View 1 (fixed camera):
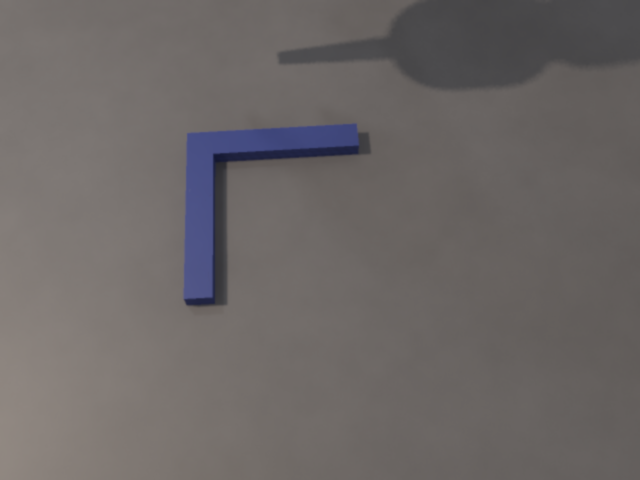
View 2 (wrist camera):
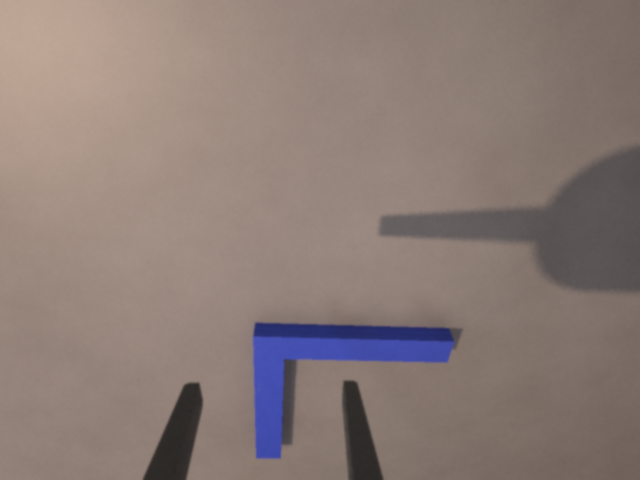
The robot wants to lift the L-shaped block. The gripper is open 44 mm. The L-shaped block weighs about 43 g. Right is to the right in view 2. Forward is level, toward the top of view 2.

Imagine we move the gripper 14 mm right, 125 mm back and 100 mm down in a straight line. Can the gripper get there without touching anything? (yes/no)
no
